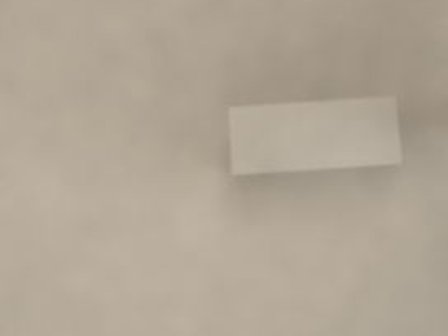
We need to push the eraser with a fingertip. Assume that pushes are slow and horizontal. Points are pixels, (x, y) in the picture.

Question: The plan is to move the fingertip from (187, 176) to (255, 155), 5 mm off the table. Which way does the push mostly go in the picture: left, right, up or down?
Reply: right

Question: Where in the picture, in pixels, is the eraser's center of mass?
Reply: (313, 136)

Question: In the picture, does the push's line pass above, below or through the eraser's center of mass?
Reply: Through it

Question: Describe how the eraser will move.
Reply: It slides along with almost no turn.
